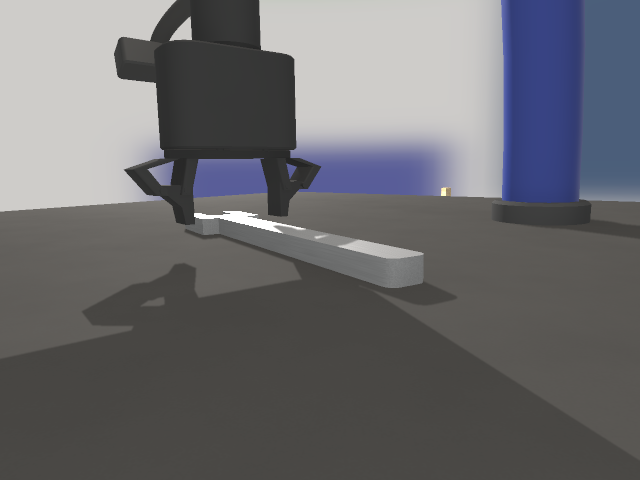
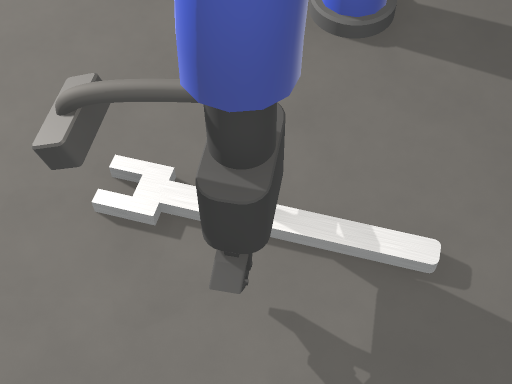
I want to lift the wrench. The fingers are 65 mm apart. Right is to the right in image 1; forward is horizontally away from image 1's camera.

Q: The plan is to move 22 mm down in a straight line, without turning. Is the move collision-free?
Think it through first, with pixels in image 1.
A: Path of the gripper's tip: [234, 219] to [235, 250]
Height above the table: 21 mm to -2 mm
After 7 mm, a finger hits the wrench at [275, 223].
Answer: No
